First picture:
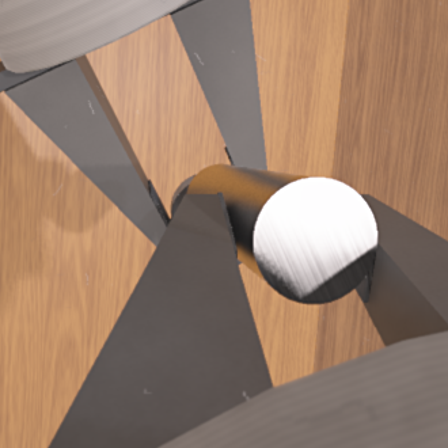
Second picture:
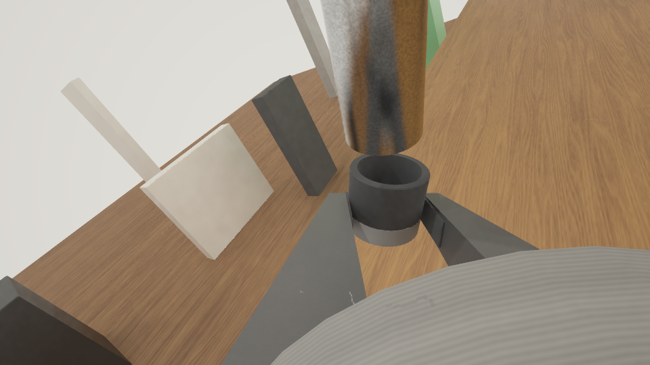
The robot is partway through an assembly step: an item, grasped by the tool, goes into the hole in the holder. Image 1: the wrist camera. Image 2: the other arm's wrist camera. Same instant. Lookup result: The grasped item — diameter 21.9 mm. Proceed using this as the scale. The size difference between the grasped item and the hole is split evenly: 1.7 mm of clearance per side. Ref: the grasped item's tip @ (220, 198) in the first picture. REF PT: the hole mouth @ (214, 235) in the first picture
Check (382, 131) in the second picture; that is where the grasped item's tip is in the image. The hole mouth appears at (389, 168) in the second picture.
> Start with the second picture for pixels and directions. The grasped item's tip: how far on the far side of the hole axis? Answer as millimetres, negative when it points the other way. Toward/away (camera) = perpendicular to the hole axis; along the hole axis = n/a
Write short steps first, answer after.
The second picture: tip at (382, 131), hole at (389, 168)
The first picture: tip at (220, 198), hole at (214, 235)
Let g be the gap along the axis, d the offset away from the second picture's camera, and s the offset to the right in the second picture
s ≈ -3.5 mm
In the second picture it looks 10.2 mm out along the axis: 0.89 g + 0.46 d + 0.01 s = 10.2
In the first picture it looks -10.7 mm out along the axis: 0.43 g + 0.9 d - 0.03 s = -10.7
Solving: g = 23.5 mm, d = -23.2 mm
So: -23.2
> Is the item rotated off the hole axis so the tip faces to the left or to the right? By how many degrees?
Right, 8°
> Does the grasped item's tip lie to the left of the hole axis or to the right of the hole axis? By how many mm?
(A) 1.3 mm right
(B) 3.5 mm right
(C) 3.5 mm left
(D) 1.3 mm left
C
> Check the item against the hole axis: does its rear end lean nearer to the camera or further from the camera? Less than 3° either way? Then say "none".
Nearer
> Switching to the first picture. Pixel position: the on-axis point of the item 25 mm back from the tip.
(239, 207)
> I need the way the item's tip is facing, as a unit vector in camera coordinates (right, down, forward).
[-0.10, -0.05, 0.99]
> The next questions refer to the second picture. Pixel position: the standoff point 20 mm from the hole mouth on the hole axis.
(395, 119)
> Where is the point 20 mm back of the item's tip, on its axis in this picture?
(377, 62)
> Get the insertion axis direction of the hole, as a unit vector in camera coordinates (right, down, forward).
[0.00, 0.86, 0.52]
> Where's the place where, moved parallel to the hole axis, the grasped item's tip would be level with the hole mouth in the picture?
(375, 199)
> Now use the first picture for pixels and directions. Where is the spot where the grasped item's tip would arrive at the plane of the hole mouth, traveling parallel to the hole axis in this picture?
(214, 174)
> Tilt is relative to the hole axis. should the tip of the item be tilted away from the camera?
no
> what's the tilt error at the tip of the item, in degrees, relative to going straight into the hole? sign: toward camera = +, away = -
-14°
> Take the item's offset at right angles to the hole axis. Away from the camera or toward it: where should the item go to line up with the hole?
Away from it
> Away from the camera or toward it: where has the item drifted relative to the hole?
Toward it
